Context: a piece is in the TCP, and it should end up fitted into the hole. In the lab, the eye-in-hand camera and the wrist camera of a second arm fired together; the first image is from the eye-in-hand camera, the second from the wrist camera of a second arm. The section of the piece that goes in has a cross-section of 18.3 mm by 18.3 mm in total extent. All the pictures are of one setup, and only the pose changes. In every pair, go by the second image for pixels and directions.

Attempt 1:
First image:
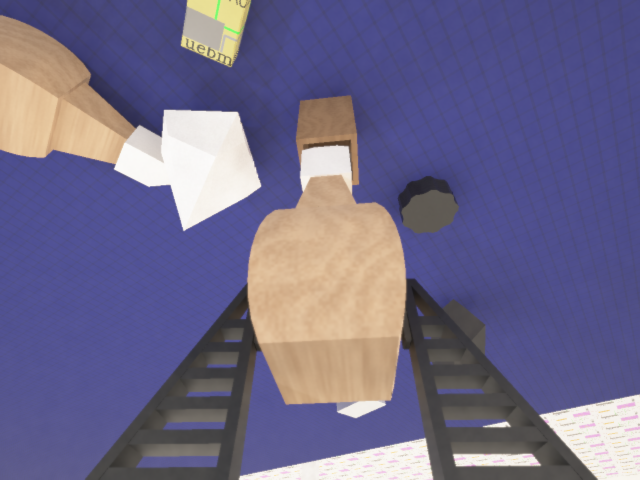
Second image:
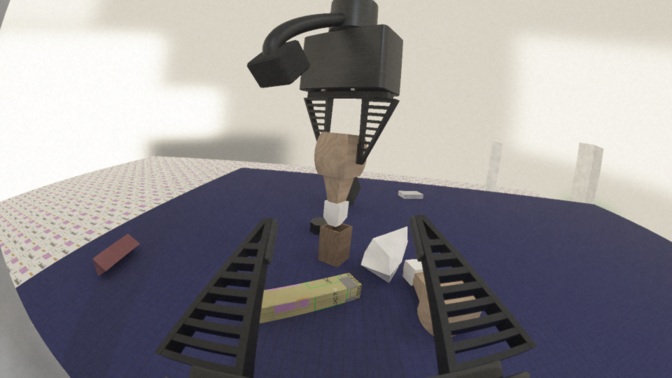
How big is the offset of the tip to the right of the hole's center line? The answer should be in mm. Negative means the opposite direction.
-2.5
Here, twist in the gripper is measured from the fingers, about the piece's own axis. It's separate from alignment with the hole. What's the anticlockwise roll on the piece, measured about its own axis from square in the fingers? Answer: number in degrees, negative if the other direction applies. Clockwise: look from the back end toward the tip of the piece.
3
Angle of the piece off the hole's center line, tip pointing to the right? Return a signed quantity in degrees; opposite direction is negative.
-1
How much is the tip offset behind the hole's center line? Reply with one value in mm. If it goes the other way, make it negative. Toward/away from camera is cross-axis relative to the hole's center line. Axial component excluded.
-5.5
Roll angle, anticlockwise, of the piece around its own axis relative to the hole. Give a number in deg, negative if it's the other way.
-1
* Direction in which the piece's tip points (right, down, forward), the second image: [-0.10, 0.97, 0.21]

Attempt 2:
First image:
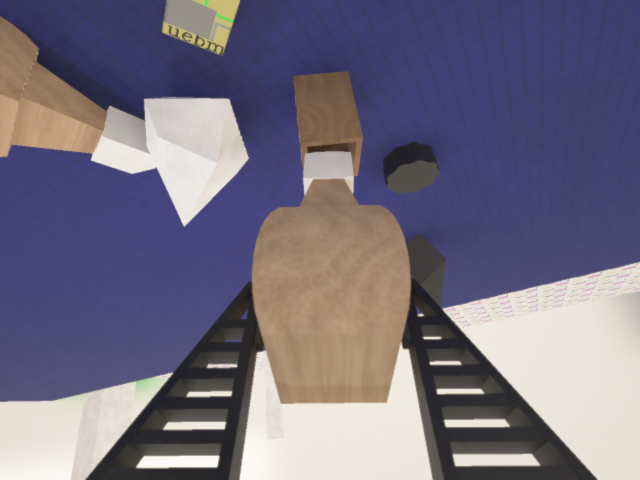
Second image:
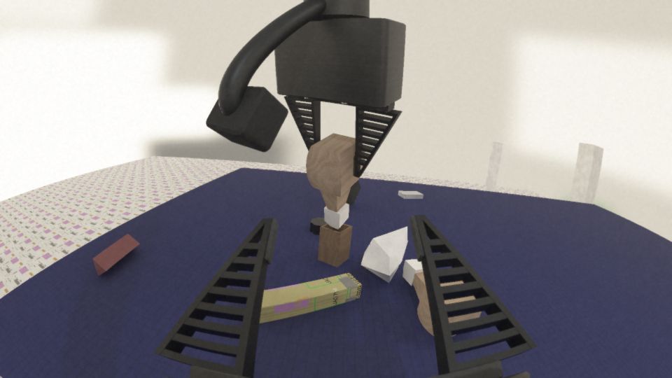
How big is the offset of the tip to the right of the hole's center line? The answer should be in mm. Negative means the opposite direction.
0.0
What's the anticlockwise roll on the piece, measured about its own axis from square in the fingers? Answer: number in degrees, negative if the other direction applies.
0
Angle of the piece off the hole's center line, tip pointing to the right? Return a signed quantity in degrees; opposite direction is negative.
4
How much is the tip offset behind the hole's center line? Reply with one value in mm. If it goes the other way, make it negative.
-4.0
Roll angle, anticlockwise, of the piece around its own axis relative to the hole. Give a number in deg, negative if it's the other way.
0
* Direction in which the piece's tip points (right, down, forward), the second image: [0.00, 0.83, 0.56]

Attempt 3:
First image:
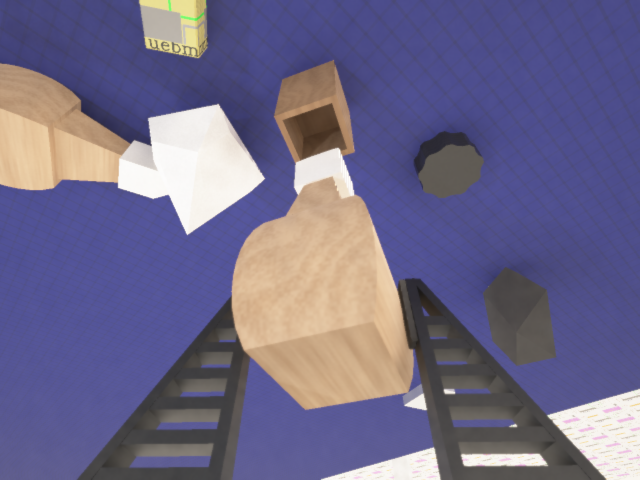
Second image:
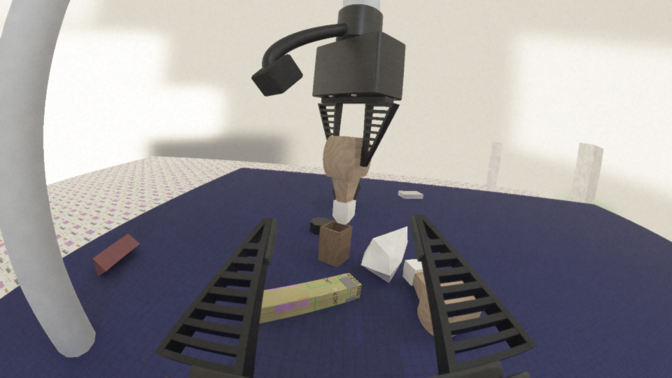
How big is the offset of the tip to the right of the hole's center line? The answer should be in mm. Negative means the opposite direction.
6.8
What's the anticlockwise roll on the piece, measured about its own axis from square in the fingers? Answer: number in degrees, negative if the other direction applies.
19
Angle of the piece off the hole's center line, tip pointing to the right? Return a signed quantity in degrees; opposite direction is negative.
1
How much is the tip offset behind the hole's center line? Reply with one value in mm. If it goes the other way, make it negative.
11.1
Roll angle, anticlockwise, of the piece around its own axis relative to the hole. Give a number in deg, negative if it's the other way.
1
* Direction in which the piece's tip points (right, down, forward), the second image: [-0.07, 0.97, 0.24]
